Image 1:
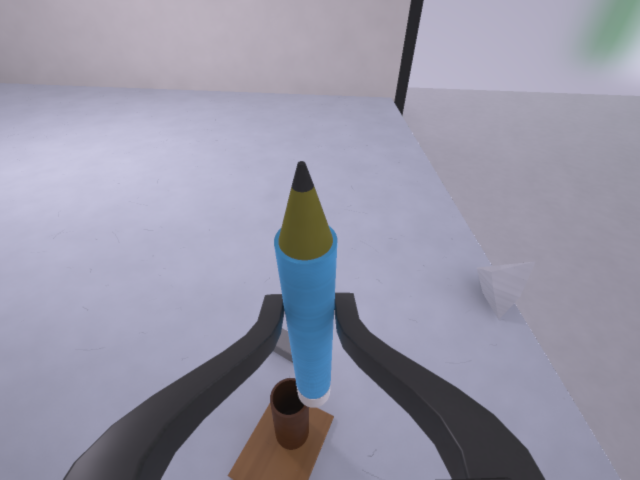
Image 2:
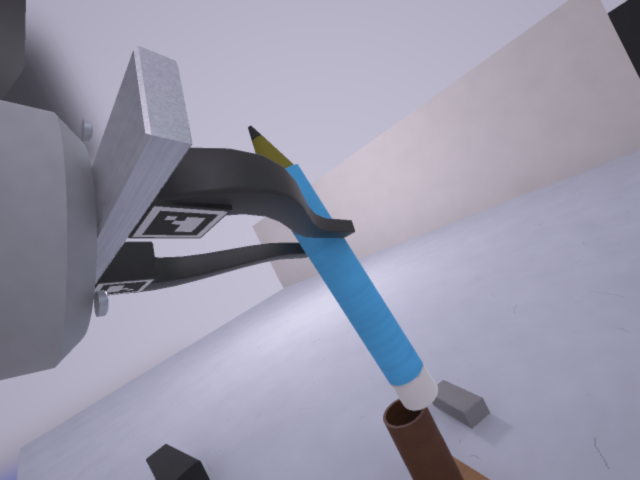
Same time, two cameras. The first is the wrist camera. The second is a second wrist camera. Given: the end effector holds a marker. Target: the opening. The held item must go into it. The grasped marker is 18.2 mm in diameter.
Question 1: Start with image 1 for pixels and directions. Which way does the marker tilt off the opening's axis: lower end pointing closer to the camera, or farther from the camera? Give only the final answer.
Farther
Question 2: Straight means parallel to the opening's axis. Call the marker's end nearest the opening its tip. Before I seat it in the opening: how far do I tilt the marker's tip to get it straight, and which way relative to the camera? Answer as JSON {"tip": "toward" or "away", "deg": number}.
{"tip": "toward", "deg": 7}
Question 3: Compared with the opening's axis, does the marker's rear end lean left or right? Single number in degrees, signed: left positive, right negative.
2
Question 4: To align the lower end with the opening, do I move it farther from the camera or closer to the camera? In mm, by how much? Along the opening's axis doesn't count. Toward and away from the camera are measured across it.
1.3 mm farther
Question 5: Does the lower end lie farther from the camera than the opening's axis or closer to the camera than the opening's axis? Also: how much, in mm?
1.3 mm closer
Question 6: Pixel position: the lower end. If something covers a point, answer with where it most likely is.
(314, 390)
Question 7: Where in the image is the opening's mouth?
(289, 396)
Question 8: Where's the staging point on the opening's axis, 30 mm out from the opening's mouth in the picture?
(287, 369)
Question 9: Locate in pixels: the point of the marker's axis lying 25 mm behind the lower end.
(313, 372)
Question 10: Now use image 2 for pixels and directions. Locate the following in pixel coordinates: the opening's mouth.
(403, 410)
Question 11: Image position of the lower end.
(420, 396)
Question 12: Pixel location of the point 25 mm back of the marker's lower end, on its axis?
(393, 352)
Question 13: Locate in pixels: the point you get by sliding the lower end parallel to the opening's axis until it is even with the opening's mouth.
(429, 412)
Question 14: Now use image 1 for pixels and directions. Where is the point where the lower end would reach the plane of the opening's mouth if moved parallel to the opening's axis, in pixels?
(313, 397)
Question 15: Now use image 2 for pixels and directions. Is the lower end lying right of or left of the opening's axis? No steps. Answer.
Right
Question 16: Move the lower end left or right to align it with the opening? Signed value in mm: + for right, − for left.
-10.6
